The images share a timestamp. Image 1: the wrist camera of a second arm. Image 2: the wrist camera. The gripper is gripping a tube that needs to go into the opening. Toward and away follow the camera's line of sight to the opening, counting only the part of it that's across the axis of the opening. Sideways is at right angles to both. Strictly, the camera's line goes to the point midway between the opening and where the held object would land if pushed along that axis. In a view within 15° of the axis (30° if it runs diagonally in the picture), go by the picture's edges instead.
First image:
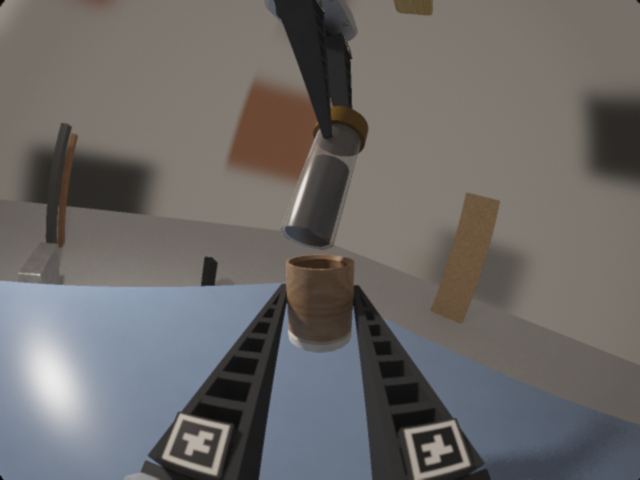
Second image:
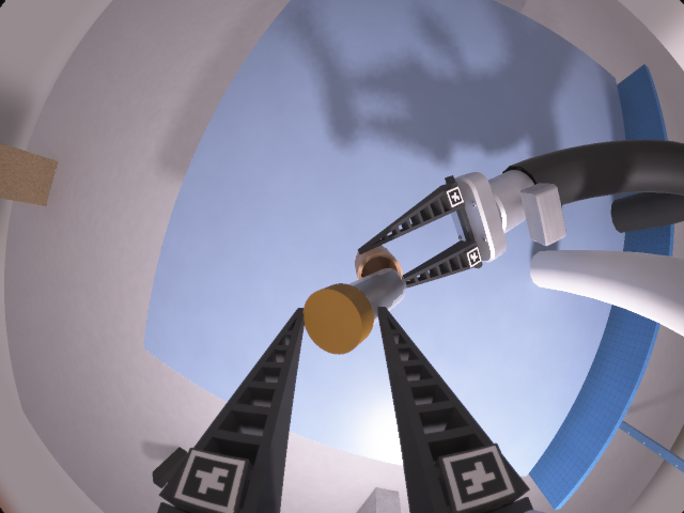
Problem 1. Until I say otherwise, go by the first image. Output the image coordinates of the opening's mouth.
(320, 261)

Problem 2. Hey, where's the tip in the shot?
(306, 239)

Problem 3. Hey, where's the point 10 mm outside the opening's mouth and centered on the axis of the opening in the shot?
(320, 242)

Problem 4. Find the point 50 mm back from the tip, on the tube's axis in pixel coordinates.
(331, 161)

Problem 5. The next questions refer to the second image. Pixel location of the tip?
(389, 286)

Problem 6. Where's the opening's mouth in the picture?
(380, 275)

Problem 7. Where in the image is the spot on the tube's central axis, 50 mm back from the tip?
(360, 305)

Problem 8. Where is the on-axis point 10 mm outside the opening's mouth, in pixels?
(382, 279)

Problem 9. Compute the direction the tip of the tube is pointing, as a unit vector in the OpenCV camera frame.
[0.49, -0.12, 0.86]

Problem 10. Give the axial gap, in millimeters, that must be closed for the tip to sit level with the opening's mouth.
11 mm

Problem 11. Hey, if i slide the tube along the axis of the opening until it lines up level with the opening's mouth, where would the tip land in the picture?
(386, 281)

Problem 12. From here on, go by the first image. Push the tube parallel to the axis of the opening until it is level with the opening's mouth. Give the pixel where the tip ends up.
(306, 262)

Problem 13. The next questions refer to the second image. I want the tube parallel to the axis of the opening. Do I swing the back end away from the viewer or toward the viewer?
Away

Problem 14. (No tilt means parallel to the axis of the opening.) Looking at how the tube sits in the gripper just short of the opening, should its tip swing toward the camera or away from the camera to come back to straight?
Its tip should swing 20° toward the camera.

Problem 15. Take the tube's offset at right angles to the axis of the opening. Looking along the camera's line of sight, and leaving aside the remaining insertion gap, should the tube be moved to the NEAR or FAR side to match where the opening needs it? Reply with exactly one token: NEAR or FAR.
NEAR

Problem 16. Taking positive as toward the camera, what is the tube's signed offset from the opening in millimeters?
-7 mm

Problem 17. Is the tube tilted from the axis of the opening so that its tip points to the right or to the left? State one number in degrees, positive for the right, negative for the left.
24

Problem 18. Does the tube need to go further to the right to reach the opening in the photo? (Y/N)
N

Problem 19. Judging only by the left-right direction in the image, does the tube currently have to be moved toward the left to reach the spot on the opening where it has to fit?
Yes
